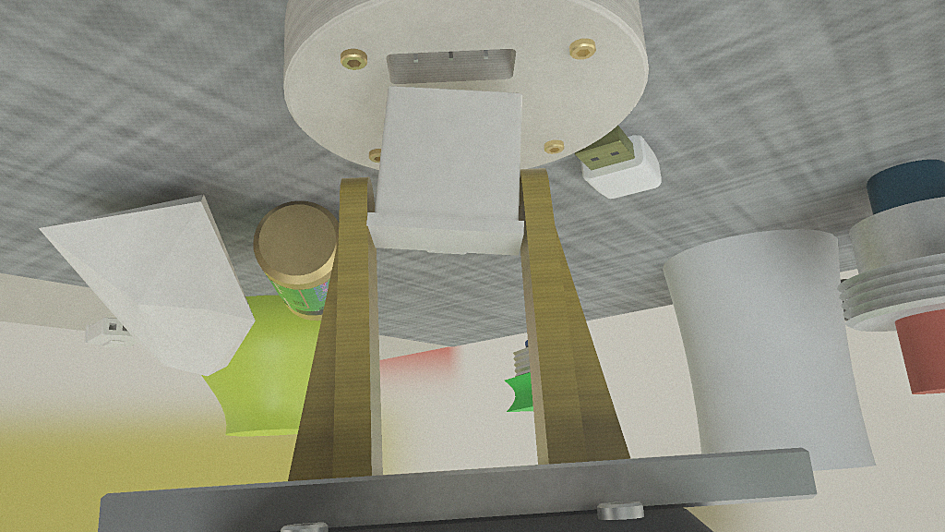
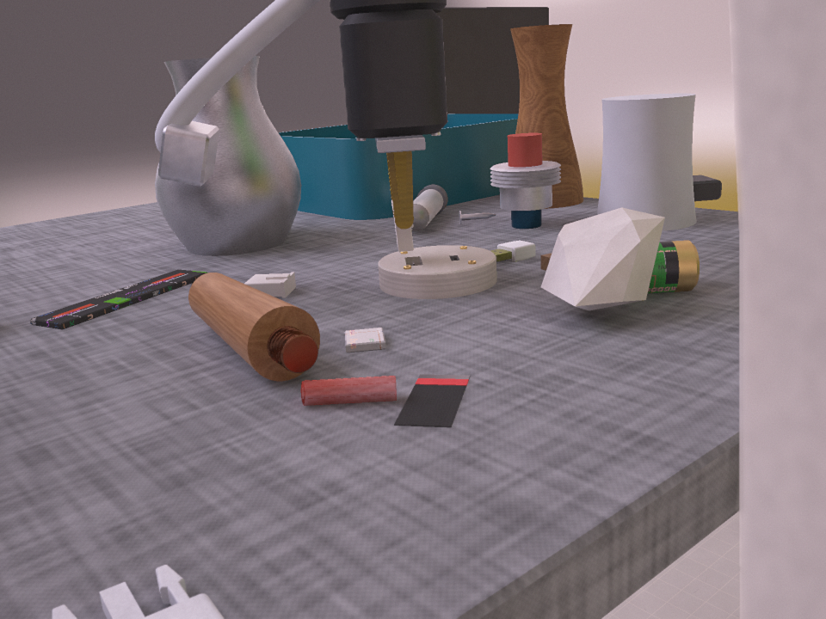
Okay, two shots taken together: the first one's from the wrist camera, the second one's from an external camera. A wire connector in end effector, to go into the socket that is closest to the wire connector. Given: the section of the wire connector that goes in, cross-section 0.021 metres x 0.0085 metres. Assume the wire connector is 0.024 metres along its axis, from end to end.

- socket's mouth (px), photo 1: (451, 67)
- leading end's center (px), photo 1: (455, 103)
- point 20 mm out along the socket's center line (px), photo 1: (458, 175)
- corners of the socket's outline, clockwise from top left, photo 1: (385, 54), (516, 48), (512, 78), (390, 84)
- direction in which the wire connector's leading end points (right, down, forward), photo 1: [0.05, -0.94, 0.33]
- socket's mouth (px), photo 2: (413, 261)
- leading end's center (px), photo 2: (405, 245)
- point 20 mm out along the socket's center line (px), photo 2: (411, 226)
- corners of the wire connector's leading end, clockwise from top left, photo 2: (396, 240), (411, 238), (413, 250), (398, 252)
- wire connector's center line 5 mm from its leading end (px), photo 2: (404, 236)
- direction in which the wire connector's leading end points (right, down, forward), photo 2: [0.11, 0.91, 0.40]
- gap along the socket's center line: 9.4 mm
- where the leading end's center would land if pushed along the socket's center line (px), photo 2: (406, 261)
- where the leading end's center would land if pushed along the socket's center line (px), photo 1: (452, 52)
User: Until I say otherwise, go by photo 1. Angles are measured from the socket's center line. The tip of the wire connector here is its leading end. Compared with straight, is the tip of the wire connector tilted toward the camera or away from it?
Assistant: The tip is tilted 3° away from the camera.
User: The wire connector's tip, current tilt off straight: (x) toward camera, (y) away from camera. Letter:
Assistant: y
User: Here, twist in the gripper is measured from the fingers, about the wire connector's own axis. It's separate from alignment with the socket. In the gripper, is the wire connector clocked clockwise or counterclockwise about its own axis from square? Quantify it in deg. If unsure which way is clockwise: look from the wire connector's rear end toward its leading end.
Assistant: 0°
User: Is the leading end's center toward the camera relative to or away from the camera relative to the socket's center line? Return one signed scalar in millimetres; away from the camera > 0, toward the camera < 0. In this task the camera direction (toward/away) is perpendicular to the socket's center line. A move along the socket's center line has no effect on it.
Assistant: -4.2
